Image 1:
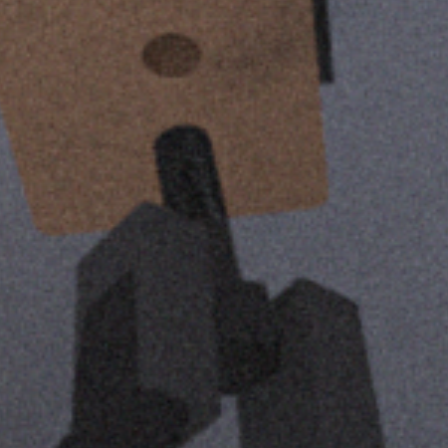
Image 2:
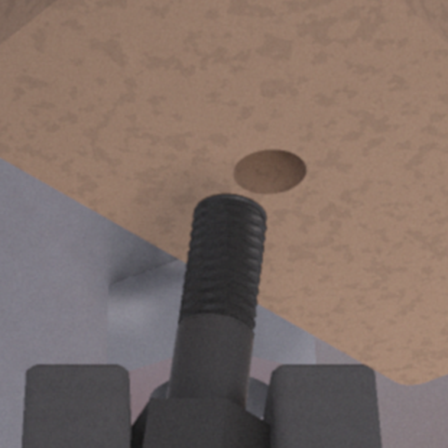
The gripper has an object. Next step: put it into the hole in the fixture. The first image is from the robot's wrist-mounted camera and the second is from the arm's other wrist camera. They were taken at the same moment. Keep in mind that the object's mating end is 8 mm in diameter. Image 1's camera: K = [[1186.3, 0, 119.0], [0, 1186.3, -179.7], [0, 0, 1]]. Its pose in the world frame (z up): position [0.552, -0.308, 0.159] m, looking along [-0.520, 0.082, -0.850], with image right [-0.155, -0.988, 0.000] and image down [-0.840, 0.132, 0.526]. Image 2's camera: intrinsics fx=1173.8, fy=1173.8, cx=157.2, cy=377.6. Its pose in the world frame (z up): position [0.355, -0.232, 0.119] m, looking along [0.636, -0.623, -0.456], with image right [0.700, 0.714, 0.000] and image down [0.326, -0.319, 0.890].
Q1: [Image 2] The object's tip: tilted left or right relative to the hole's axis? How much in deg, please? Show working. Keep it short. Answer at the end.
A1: Tip at (230, 213)
20 mm back along its center line: (208, 383)
If it were straight, that would be at (236, 383)
The difference has a component of 28.0 px left
At about 10.3 px/mm, that's 28.0 / 10.3 = 2.7 mm
Its back end leans asin(2.7 / 20) = 8° that way, so its tip points right
So: Right, 8 degrees
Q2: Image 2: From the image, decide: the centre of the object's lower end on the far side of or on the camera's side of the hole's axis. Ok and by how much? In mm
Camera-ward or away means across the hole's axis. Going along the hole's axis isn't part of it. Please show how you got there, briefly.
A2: Image 2: tip at (230, 213), hole at (269, 172)
Image 1: tip at (181, 142), hole at (171, 56)
Let g be the gap along the axis, d the offset away from image 2's camera, and s the offset to the right in image 2
s ≈ -4.4 mm
In image 2 it looks 3.9 mm out along the axis: 0.8 g + 0.6 d + 0.01 s = 3.9
In image 1 it looks 11.3 mm out along the axis: 0.68 g - 0.61 d - 0.4 s = 11.3
Solving: g = 9.1 mm, d = -5.5 mm
So: Camera's side, 5.5 mm
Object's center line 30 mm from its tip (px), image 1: (224, 353)
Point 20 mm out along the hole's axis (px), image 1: (177, 169)
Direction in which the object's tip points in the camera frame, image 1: [-0.12, -0.58, 0.81]
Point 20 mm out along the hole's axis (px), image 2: (278, 327)
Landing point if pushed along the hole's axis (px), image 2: (228, 144)
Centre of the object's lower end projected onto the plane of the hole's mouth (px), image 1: (178, 92)
